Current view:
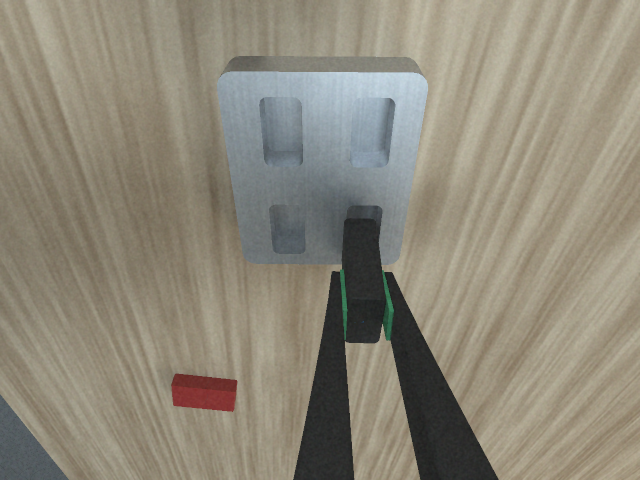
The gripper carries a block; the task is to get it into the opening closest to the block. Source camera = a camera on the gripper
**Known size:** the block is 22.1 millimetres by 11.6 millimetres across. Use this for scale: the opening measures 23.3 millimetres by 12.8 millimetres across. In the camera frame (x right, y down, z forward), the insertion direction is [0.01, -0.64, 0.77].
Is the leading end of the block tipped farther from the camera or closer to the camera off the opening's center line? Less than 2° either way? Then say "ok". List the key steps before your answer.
If it were straight, the block would be seen about 40° from end-on
It's seen about 41° from end-on
Its rear end leans 41 - 40 = 1° farther from the camera, so its leading end points closer to the camera
Answer: ok
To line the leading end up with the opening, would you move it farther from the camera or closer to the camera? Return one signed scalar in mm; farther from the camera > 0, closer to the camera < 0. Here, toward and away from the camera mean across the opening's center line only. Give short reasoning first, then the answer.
Leading end at (358,241), opening at (362,231)
Gap along the axis ≈ 1.7 mm
Pushed straight in, it lands at (357,238)
Its miss has a component of 6.5 px farther from the camera
Scale that way ≈ 2.06 px/mm
Offset = 6.5 / 2.06 = 3.2 mm
Answer: -3.2
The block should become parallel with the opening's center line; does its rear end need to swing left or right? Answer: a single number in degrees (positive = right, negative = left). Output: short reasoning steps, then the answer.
Leading end at (358,241)
30 mm back along its center line: (362,302)
If it were straight, that would be at (363,301)
The difference has a component of 1.6 px left
At about 3.14 px/mm, that's 1.6 / 3.14 = 0.5 mm
Its rear end leans asin(0.5 / 30) = 1° that way, so its leading end points right
Answer: 1
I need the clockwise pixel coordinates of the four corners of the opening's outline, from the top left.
(347,205), (383,205), (377,254), (344,254)
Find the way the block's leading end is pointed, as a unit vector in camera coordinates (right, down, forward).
[0.03, -0.65, 0.76]
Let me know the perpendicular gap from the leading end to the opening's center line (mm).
3.8
